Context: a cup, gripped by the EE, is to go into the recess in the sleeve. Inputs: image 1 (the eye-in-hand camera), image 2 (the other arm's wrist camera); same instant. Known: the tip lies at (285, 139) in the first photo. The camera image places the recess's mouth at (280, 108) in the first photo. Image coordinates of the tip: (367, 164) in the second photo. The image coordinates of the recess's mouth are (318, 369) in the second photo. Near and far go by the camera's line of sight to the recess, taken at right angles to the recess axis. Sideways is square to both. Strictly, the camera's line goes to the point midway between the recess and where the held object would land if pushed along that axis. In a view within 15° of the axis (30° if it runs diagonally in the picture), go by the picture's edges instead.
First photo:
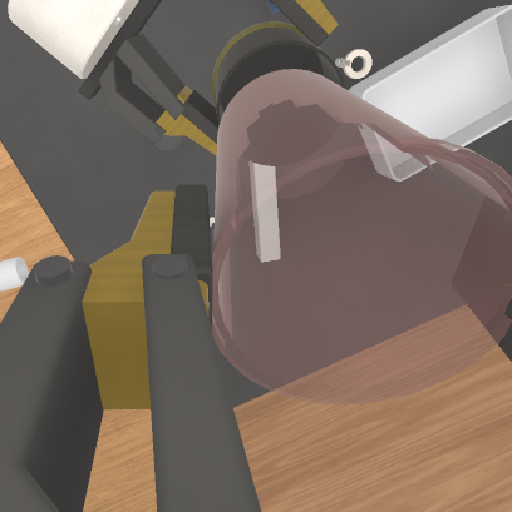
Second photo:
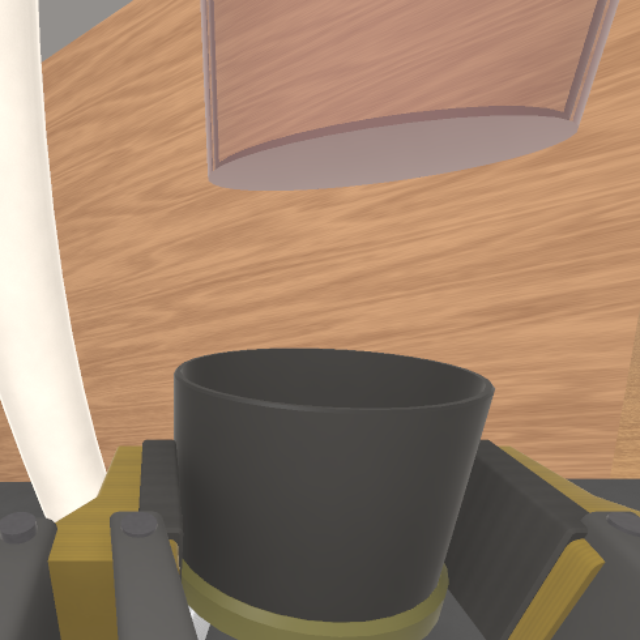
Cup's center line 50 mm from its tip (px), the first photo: (323, 212)
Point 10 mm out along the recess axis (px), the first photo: (284, 116)
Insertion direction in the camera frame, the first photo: [0.02, -0.52, 0.85]
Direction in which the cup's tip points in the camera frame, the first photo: [0.00, -0.48, 0.88]
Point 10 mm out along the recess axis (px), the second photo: (326, 307)
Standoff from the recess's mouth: 29 mm
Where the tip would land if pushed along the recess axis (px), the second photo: (336, 370)
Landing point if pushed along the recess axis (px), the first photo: (273, 112)
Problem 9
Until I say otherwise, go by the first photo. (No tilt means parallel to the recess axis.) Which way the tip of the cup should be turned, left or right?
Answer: It should be turned to the right.
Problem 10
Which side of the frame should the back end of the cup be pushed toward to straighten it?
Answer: Left
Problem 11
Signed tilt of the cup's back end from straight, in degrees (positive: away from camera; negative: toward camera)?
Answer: -2°
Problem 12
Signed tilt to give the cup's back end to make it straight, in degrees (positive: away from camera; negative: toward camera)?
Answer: +2°
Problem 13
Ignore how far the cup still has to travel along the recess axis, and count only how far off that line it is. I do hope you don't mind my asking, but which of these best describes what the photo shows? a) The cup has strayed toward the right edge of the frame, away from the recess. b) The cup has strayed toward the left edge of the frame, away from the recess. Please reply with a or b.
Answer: b
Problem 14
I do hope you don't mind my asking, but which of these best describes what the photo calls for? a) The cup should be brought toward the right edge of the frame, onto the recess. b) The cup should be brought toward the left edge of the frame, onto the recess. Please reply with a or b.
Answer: a
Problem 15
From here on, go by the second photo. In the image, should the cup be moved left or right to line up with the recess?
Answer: Left
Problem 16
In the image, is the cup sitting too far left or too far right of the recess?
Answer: Right
